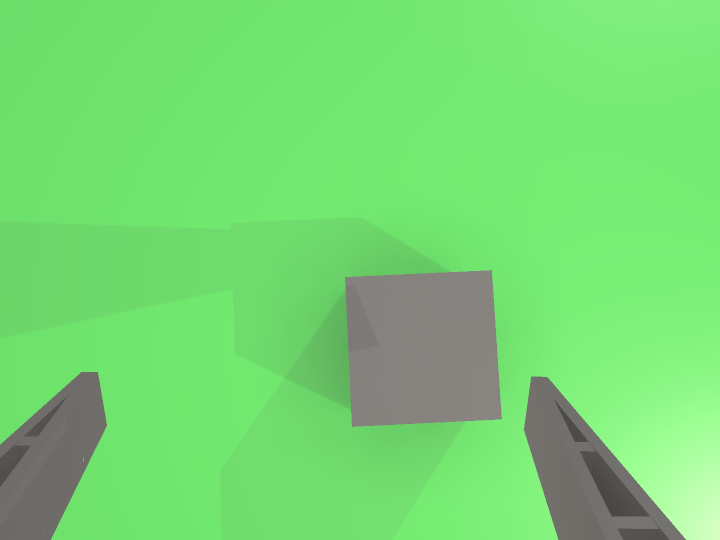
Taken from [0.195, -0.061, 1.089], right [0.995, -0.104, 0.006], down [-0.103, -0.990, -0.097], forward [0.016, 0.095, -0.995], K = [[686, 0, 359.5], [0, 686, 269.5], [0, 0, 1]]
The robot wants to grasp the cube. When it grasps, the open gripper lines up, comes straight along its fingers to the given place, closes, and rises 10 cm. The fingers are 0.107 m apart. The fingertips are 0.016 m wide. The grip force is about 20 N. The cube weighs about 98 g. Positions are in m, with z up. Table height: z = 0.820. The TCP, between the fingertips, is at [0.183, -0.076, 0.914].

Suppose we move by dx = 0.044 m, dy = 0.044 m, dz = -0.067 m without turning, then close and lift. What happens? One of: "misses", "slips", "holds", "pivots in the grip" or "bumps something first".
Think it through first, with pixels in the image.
Open fingertips: [286, 245] and [586, 248]
Their height above the table: 0.027 m
Way in: clear.
The fingers overlap it by 0.029 m from their tips.
Width at the pads: 0.047 m
Once gripped, the pads press on it head-on.
Weight: about 98 g
Center of mass: [416, 346]
The pads can hold that.
Answer: holds

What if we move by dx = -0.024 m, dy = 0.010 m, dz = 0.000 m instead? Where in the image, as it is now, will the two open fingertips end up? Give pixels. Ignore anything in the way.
[4, 369] and [428, 373]

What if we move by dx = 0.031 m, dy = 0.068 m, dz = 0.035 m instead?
[163, 71] and [671, 77]

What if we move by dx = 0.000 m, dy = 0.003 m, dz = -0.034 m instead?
[143, 380] and [498, 384]
